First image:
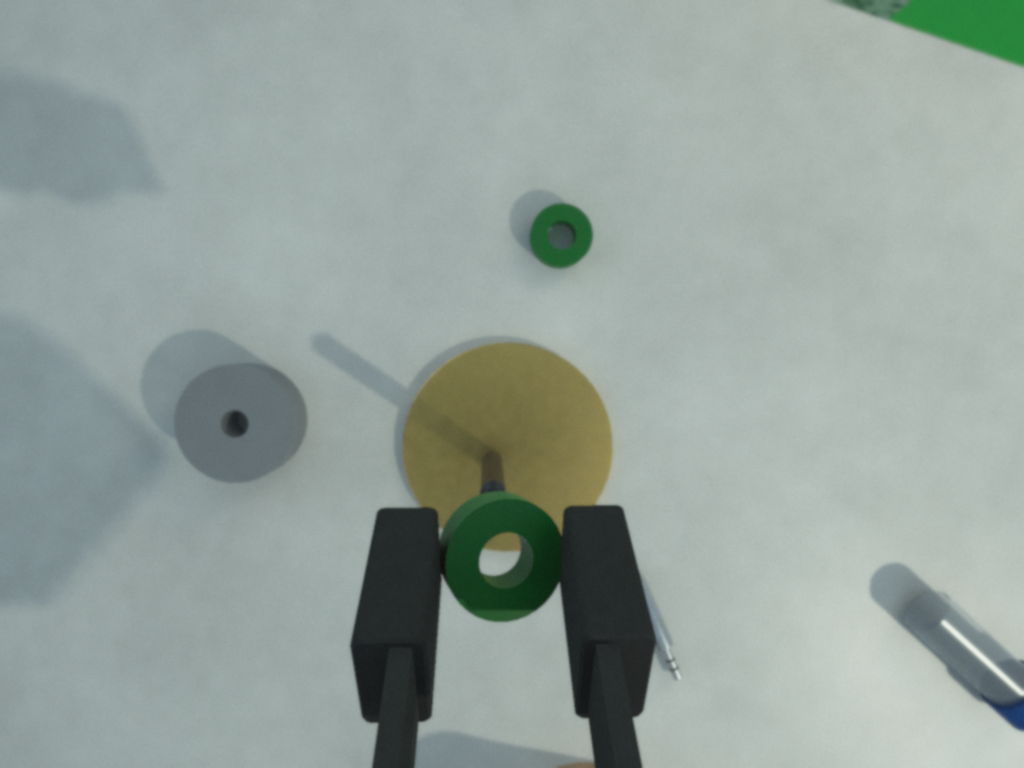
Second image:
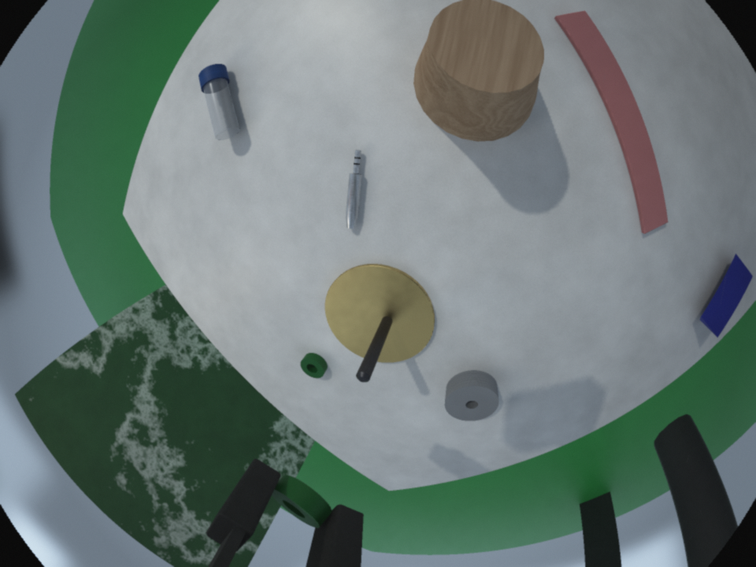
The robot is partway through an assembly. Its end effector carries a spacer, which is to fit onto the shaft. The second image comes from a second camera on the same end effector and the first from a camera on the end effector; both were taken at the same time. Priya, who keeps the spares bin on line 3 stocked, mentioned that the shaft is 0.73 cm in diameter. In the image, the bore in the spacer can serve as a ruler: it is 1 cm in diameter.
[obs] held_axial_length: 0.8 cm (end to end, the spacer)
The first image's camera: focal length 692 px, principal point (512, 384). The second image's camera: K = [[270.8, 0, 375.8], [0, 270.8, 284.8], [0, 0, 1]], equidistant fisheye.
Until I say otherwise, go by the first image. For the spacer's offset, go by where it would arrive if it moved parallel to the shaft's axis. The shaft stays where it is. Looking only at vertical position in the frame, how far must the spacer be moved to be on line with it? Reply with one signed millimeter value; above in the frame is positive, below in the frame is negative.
-3.3 mm

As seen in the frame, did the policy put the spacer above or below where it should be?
Above

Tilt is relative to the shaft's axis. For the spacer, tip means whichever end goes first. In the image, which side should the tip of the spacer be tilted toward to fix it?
Right
